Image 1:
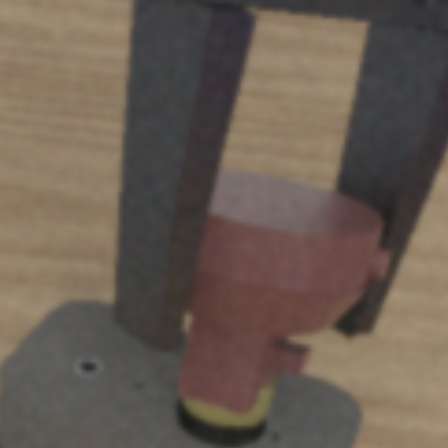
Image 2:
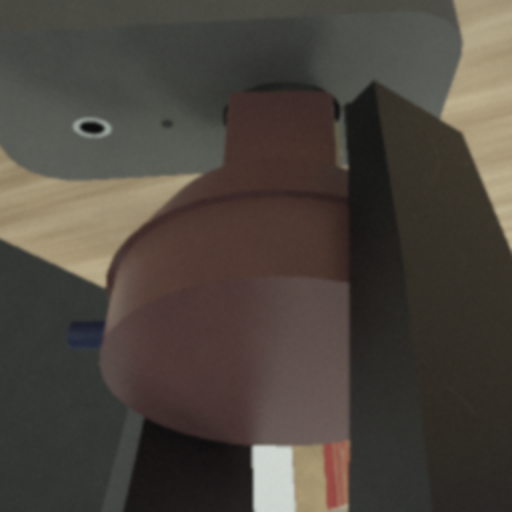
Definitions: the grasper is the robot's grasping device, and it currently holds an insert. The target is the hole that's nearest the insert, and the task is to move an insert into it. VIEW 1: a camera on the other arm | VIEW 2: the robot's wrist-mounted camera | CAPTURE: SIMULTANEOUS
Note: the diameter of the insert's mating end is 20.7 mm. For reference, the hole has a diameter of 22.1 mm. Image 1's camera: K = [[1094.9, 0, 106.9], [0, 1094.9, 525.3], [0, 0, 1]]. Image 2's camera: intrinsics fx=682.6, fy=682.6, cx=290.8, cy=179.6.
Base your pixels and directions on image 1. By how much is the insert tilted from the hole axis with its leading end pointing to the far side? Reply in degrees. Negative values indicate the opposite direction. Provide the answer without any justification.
-15
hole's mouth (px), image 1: (221, 417)
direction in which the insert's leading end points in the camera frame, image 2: [0.00, -0.74, 0.68]
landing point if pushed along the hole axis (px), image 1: (221, 417)
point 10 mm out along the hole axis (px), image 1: (228, 384)
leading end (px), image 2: (283, 128)
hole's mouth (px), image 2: (282, 116)

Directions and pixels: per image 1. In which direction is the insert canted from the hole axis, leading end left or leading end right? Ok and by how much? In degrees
0°
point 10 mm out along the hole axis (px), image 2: (285, 163)
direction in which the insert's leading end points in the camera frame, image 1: [-0.15, 0.85, 0.51]
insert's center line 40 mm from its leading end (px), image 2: (280, 317)
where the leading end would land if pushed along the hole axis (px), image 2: (282, 117)
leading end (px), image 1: (223, 408)
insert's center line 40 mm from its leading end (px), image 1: (261, 242)

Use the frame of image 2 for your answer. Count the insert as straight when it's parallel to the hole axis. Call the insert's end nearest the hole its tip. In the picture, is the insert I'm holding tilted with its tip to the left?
No

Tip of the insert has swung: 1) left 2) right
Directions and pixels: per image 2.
2
